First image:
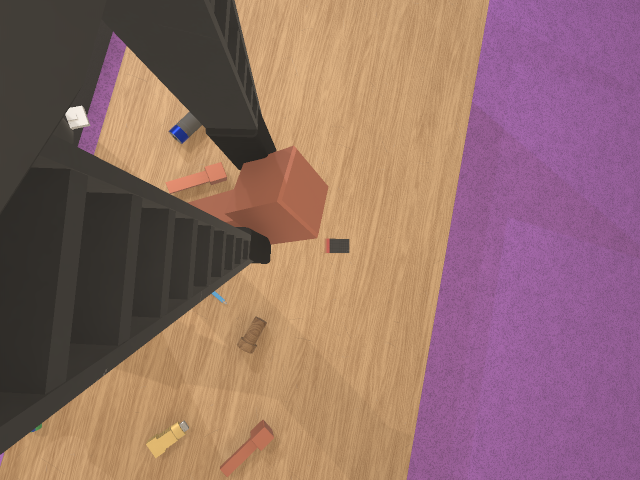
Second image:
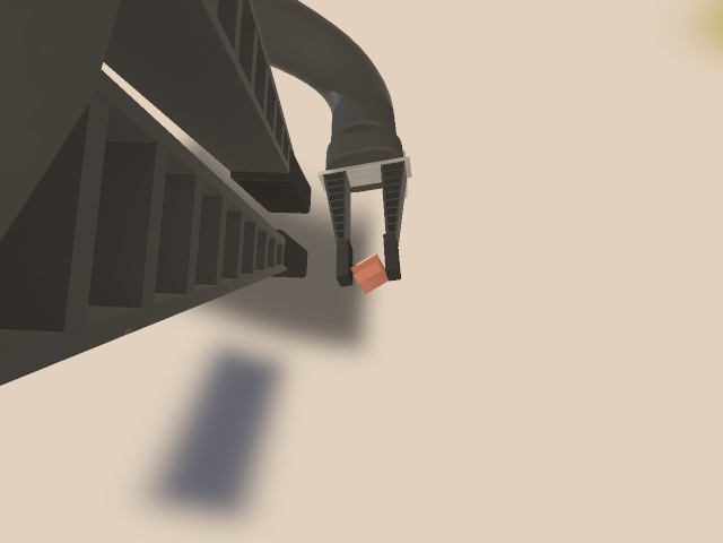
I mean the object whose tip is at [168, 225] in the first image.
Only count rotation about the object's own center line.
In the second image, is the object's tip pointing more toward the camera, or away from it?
Toward

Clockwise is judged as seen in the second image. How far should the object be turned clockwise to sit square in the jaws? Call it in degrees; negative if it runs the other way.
23

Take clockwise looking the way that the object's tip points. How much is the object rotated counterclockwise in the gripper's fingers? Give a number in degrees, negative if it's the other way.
-23

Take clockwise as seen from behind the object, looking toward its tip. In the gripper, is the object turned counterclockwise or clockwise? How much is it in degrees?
Clockwise, 23 deg

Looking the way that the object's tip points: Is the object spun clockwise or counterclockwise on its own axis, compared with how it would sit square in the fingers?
Clockwise
